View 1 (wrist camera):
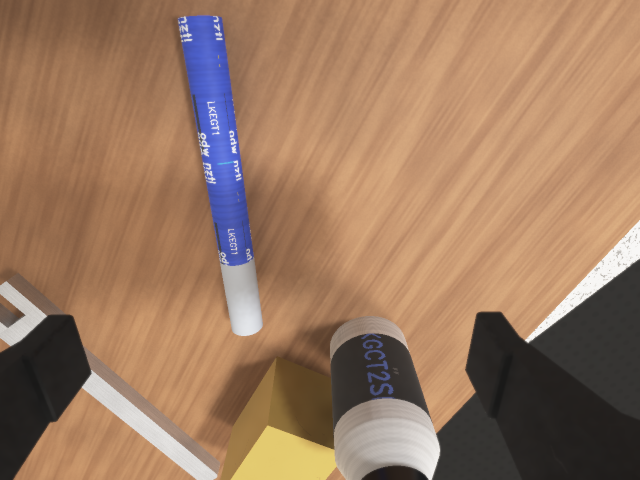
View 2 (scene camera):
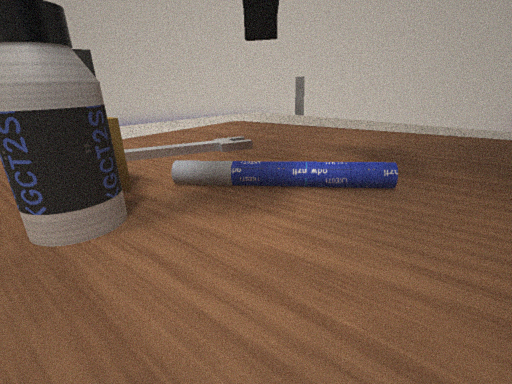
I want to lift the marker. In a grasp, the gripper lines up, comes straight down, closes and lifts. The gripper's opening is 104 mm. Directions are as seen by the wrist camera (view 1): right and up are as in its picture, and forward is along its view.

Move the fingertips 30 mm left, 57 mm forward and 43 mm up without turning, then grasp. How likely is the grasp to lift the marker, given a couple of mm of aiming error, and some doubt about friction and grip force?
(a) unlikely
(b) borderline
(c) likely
a
